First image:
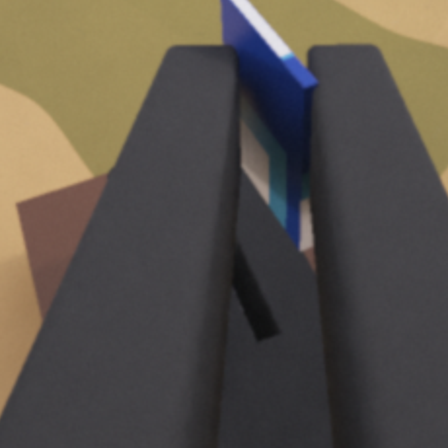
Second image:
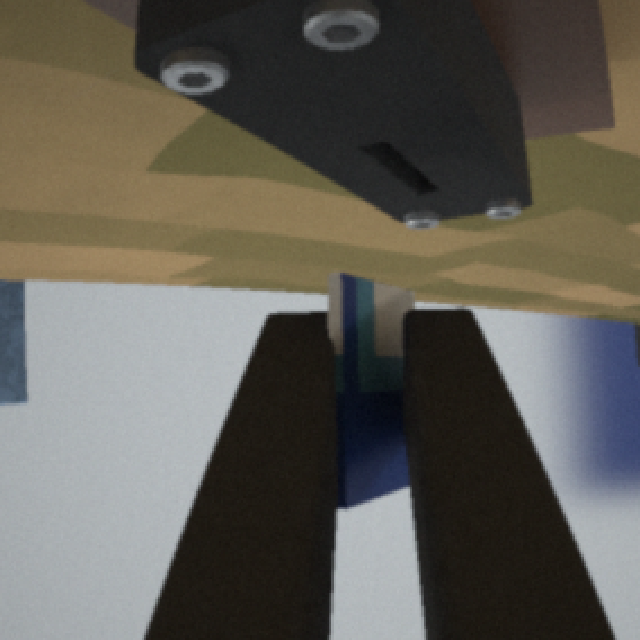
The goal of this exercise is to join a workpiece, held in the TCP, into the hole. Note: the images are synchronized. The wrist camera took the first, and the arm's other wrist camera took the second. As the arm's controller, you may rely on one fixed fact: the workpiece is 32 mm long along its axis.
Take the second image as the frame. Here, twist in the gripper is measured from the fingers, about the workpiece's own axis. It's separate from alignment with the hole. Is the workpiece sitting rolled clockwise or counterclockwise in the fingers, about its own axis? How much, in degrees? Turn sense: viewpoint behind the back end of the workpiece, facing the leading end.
28° counterclockwise
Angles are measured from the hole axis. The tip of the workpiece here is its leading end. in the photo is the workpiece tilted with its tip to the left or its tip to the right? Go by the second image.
right
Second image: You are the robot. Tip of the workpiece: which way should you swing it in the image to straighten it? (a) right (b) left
b
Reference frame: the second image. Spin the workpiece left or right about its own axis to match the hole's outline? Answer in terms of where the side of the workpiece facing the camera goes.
Right
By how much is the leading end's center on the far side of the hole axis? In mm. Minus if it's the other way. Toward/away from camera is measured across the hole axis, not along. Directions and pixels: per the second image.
+1.9
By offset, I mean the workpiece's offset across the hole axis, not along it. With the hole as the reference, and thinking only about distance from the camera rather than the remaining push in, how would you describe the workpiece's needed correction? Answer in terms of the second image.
Closer to the camera
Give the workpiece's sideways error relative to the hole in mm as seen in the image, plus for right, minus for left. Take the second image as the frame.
-5.6 mm
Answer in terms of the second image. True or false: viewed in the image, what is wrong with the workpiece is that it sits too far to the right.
False
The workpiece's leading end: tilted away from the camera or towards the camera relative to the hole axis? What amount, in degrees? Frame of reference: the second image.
1° towards
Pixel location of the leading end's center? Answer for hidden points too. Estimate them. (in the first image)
(267, 193)
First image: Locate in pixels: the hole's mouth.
(239, 271)
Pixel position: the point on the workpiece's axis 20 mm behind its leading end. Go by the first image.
(266, 97)
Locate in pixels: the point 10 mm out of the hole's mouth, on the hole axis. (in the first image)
(234, 233)
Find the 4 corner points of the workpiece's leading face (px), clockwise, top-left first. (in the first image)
(227, 145), (239, 141), (312, 246), (300, 252)
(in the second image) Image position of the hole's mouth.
(404, 171)
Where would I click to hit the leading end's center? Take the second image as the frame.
(375, 283)
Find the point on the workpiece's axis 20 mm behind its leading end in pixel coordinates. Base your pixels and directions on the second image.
(378, 416)
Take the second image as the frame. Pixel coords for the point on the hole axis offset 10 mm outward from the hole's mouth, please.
(409, 234)
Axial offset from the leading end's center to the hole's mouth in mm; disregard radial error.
16.7 mm
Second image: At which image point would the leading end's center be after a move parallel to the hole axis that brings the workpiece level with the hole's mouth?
(368, 178)
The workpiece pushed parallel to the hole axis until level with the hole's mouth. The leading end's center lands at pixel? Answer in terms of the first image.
(272, 259)
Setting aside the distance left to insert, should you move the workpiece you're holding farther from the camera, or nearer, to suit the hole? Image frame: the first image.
Nearer
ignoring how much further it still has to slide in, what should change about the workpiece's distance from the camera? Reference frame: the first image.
make it closer
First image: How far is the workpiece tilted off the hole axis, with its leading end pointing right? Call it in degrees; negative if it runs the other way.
-2
